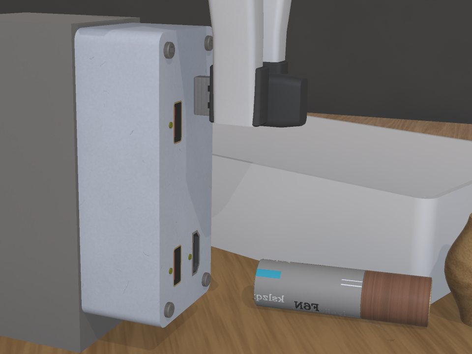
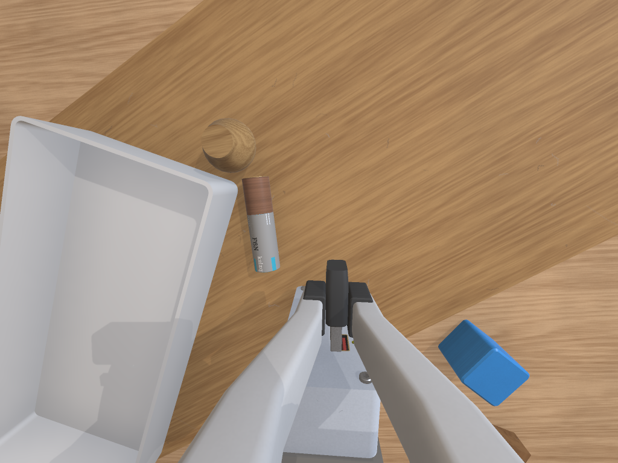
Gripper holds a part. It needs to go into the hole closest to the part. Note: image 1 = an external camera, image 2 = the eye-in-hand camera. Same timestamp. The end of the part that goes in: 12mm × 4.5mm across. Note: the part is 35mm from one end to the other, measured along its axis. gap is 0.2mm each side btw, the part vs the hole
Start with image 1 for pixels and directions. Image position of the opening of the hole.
(177, 122)

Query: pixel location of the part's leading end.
(196, 95)

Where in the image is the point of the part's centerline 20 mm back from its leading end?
(256, 98)

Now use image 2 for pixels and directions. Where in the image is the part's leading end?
(335, 343)

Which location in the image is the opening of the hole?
(342, 342)

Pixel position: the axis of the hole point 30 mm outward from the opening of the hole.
(344, 280)

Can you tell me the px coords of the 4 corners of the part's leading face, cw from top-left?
(330, 335), (340, 335), (341, 352), (330, 351)

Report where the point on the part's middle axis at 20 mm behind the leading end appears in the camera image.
(336, 299)

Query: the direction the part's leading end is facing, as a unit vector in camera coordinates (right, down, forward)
[0.00, 0.98, 0.19]

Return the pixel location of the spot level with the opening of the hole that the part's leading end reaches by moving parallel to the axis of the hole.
(335, 353)

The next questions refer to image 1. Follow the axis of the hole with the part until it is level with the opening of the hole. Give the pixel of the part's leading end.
(182, 93)

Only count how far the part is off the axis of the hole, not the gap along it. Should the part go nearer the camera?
Yes

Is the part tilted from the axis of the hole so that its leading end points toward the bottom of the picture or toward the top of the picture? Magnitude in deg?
Down, 1°

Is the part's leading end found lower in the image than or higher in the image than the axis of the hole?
Higher
